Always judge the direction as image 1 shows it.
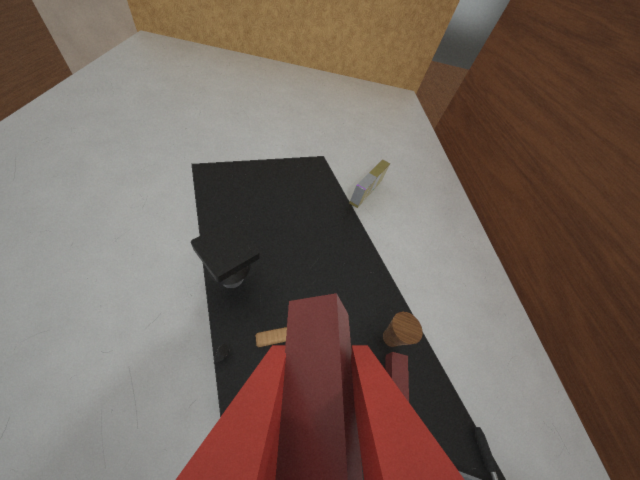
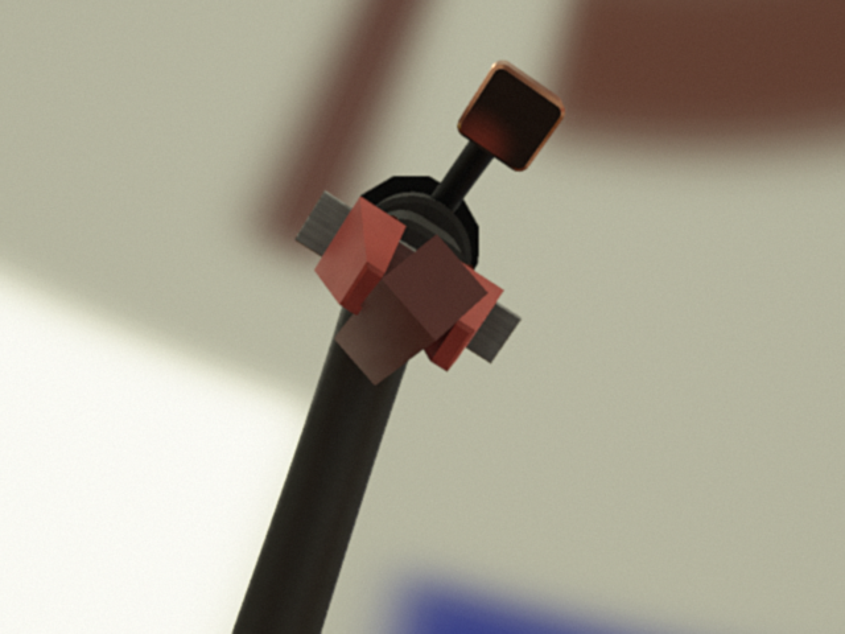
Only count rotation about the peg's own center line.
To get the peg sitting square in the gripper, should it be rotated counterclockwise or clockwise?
Clockwise
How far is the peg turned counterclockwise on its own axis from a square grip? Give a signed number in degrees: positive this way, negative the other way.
18
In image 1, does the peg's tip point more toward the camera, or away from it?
Away
